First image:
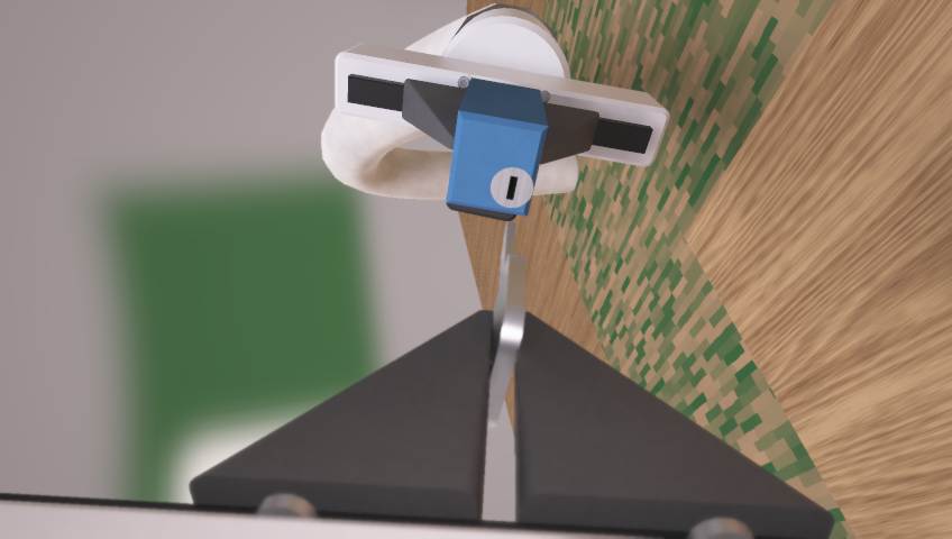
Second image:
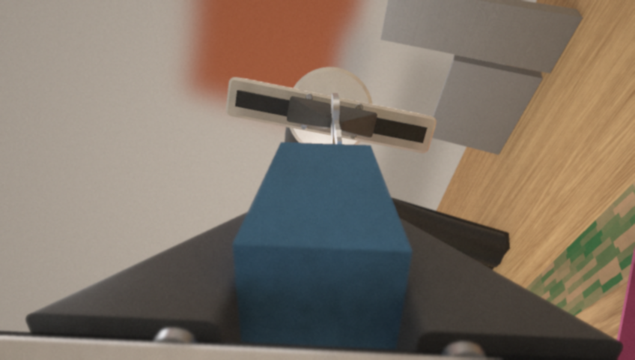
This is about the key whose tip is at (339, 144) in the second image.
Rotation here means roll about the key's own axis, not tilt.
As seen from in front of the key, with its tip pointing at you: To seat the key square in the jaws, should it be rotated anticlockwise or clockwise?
Clockwise
